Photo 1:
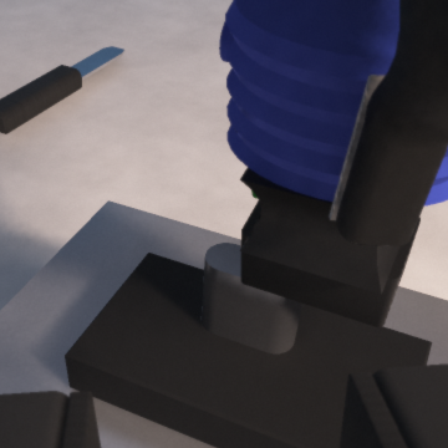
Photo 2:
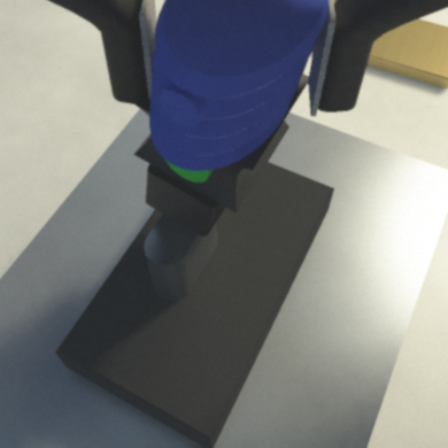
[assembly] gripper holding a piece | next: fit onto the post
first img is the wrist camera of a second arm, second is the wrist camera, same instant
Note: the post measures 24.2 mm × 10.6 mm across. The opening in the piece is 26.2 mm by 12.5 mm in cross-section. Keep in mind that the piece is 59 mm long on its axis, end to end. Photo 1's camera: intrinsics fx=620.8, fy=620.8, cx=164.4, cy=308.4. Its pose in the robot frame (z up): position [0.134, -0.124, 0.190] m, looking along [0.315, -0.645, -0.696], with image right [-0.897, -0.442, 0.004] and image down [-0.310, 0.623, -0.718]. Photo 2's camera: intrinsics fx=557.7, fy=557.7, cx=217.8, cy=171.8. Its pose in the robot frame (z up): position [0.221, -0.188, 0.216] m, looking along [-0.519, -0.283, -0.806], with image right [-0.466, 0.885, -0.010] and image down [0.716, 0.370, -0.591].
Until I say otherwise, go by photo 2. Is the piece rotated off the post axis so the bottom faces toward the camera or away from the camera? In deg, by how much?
Away, 6.6°
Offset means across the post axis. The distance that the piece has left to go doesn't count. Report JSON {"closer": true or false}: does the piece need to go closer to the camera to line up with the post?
{"closer": true}
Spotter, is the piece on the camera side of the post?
No
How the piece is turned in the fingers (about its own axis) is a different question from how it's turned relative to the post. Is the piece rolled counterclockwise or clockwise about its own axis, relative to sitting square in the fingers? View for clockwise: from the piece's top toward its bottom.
Clockwise
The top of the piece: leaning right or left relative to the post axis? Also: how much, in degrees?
Right, 8.2°
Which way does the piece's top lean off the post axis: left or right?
Right
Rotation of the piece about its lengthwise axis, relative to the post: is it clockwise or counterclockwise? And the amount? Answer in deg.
Clockwise, 1.2°
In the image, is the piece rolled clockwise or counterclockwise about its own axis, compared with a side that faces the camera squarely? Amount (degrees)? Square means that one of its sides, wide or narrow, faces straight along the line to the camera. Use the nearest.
Clockwise, 17.9°
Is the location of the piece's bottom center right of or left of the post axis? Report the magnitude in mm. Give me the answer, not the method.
Right, 7 mm
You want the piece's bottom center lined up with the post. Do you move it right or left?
Left
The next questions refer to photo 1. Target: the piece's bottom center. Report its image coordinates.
(321, 276)
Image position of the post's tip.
(255, 265)
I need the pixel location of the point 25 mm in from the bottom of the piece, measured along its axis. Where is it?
(335, 190)
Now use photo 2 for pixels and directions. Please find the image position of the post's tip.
(180, 223)
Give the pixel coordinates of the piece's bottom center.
(206, 174)
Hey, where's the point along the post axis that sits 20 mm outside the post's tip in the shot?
(174, 175)
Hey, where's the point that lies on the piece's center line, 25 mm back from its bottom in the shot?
(220, 116)
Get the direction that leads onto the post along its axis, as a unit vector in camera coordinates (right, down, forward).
[0.01, 0.59, 0.81]
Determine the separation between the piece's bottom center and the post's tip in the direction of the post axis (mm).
2 mm
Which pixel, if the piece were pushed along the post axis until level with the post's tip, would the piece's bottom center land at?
(206, 178)
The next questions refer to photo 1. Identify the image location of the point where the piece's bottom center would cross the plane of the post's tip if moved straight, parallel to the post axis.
(319, 282)
